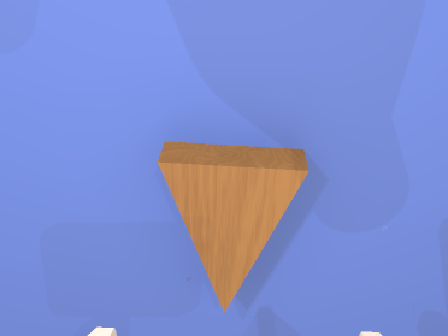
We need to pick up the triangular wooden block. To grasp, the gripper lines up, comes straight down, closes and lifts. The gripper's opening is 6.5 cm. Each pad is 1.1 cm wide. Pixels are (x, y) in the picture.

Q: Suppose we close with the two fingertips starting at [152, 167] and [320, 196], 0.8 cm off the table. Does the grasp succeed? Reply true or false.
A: true
